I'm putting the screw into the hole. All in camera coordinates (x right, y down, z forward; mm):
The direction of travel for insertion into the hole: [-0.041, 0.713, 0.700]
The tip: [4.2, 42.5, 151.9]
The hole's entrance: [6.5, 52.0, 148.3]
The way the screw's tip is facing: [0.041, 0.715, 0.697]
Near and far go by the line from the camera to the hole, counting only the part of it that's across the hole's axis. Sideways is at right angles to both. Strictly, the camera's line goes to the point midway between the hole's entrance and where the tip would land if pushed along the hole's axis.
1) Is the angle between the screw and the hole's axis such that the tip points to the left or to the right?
right

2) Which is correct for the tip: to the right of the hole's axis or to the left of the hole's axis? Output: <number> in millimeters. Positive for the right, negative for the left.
-3.8

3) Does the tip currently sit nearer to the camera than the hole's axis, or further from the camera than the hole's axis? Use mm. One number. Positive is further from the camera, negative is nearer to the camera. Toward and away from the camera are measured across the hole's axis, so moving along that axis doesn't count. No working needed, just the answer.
8.8
